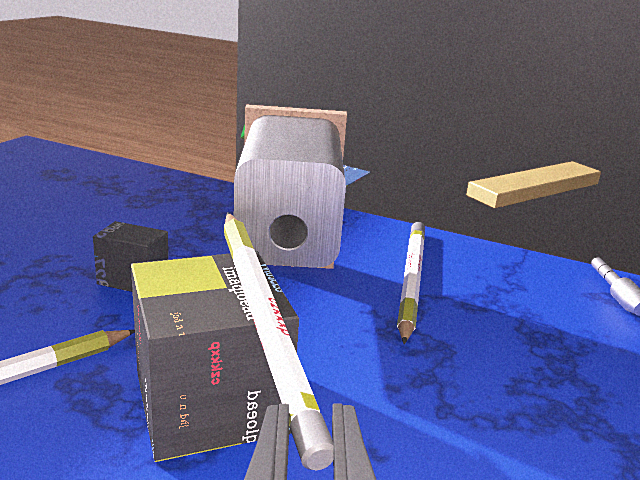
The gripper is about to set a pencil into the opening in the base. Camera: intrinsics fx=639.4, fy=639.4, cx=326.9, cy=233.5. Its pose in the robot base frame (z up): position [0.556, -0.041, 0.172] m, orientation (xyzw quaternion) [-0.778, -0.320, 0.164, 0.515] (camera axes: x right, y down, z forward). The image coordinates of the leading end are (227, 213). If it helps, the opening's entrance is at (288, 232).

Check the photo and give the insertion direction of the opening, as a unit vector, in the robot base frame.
[-0.68, 0.73, 0.00]
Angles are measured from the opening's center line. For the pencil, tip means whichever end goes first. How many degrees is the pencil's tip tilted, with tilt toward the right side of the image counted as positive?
-17°
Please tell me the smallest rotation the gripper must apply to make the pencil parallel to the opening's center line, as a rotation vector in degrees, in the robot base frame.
[-2, -2, -16]
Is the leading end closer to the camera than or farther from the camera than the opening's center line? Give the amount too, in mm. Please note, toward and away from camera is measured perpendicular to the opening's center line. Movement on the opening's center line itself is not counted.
Closer, 4 mm
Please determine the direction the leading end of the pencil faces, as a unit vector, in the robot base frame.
[-0.86, 0.51, 0.05]
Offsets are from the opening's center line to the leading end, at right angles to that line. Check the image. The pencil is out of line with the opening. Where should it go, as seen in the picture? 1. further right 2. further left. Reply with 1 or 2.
1
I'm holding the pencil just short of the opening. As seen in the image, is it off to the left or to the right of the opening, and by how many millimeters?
To the left, 25 mm
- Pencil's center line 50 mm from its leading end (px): (252, 279)
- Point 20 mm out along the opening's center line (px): (286, 254)
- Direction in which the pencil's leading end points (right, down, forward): [-0.29, -0.47, 0.83]
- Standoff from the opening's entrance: 2 mm
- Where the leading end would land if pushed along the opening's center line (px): (228, 211)
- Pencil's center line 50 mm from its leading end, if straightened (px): (209, 273)
